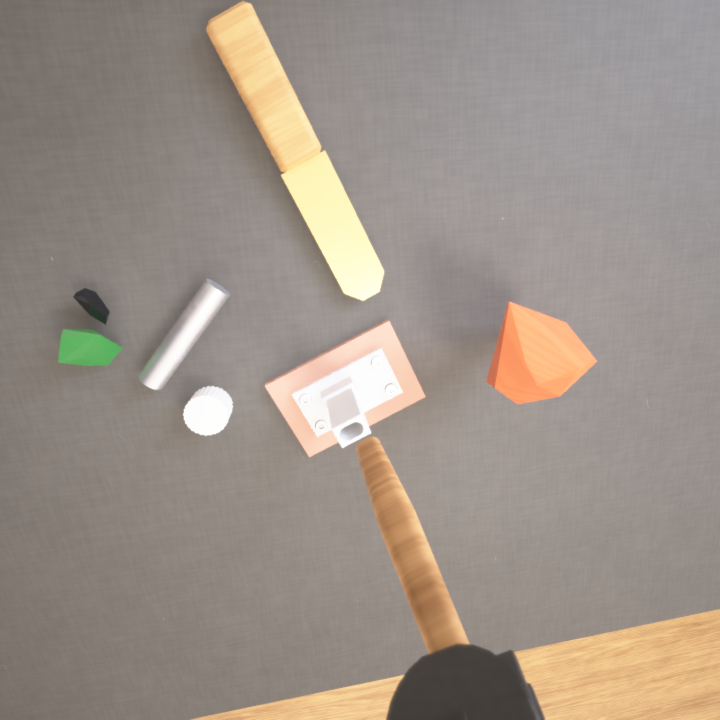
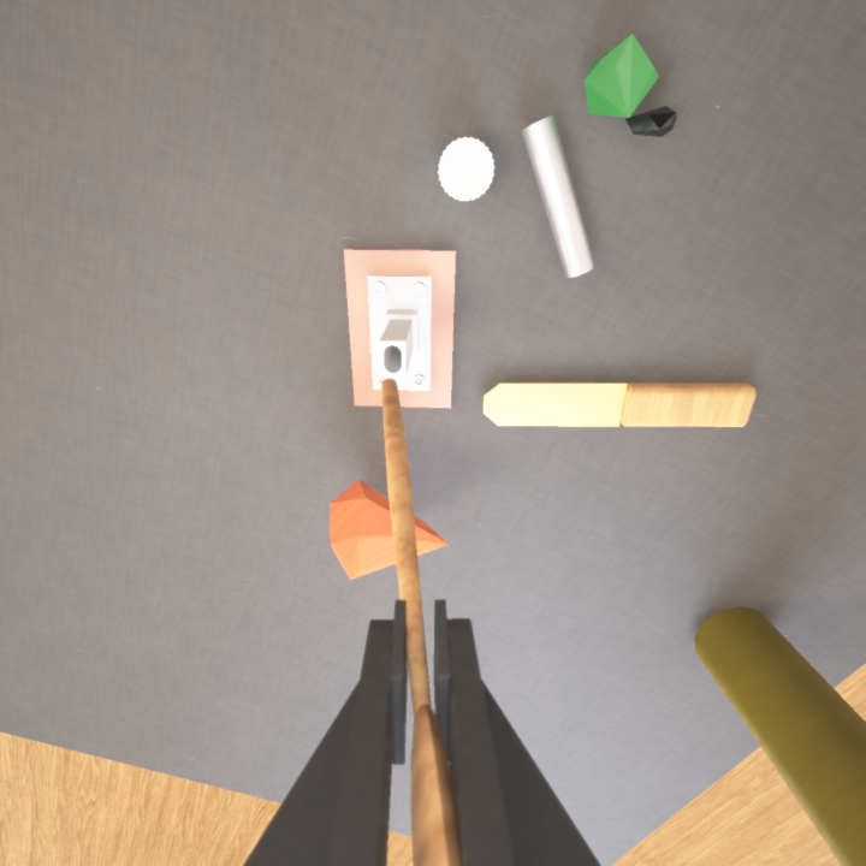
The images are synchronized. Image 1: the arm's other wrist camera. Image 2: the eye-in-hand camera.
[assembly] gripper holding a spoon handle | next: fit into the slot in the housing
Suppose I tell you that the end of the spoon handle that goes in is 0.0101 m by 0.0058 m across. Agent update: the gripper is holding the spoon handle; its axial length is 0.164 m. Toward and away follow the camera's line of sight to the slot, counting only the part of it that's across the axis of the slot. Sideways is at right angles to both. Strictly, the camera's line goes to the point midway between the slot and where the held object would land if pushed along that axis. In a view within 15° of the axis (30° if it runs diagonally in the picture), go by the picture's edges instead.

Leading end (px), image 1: (366, 443)
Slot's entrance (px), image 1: (351, 431)
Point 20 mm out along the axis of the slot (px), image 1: (357, 453)
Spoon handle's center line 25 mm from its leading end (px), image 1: (375, 466)
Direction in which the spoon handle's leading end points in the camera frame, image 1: [-0.11, -0.13, 0.99]
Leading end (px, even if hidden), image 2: (389, 386)
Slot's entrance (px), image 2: (392, 359)
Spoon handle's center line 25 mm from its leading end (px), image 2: (392, 417)
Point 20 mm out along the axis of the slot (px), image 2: (386, 377)
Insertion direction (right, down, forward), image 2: [0.04, -0.46, 0.89]
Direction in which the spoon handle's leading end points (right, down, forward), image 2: [-0.12, -0.50, 0.86]
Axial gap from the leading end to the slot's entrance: 17 mm
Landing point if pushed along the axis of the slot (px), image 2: (394, 371)
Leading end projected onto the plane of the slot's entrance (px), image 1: (360, 425)
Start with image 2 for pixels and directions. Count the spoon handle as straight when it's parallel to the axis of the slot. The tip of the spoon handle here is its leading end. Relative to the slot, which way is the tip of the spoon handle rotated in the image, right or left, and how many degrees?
Left, 9 degrees
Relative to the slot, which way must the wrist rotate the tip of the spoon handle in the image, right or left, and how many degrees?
Right, 9 degrees
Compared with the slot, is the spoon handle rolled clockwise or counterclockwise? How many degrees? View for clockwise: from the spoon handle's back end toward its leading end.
0°
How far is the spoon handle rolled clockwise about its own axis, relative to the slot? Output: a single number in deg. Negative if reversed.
0
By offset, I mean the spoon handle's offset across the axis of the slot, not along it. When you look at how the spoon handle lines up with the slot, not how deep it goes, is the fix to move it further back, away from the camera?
No
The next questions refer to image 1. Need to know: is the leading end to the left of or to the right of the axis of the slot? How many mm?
5 mm right
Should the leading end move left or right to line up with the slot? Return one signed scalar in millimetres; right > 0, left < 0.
-5
